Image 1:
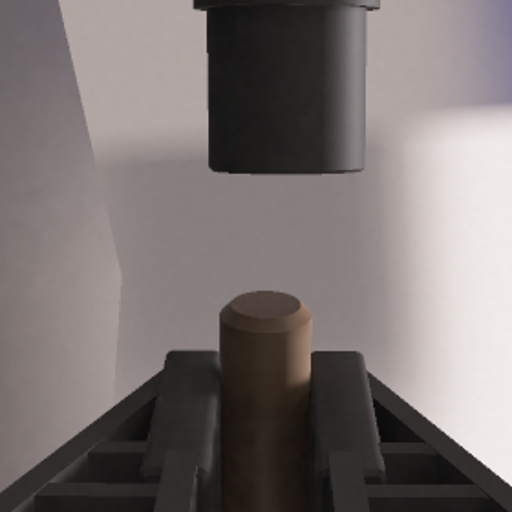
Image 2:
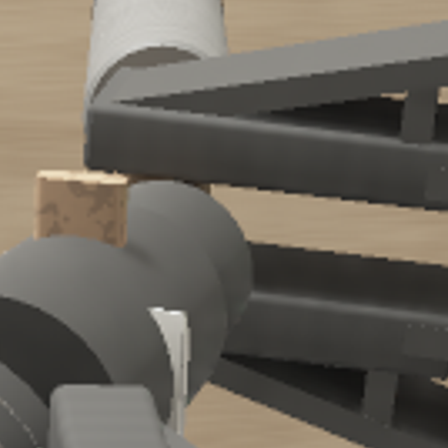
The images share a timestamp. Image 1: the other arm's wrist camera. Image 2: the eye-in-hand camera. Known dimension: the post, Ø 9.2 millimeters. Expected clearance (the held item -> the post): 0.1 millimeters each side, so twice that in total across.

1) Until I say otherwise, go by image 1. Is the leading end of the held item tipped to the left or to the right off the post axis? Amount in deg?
right, 1.1°
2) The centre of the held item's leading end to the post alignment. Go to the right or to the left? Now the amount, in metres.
left, 0.0019 m
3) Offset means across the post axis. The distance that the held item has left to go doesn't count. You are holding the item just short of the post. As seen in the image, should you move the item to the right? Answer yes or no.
No
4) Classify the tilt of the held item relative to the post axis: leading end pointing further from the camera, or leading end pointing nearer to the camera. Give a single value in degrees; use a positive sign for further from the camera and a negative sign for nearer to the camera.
-14.9
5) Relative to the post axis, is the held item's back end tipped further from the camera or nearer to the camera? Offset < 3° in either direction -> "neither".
further
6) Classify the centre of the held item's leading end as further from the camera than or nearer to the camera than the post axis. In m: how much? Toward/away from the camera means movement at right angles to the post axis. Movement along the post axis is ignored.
further, 0.0001 m
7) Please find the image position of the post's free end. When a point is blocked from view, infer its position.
x=265, y=304
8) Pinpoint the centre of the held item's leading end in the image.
x=287, y=170
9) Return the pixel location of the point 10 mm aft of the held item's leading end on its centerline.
x=286, y=60
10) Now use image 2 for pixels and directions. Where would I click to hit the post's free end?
x=163, y=251
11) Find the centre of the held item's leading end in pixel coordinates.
x=165, y=269
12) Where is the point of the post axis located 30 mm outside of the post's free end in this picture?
x=165, y=346
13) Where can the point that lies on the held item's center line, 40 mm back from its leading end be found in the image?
x=20, y=405
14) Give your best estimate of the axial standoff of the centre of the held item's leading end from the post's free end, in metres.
0.0136 m
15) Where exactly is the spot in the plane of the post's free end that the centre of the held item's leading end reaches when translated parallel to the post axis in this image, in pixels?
x=164, y=230
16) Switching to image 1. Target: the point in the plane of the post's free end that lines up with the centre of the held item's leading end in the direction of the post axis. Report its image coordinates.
x=284, y=304
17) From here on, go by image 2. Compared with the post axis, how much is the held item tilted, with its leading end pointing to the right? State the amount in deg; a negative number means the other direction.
14.9
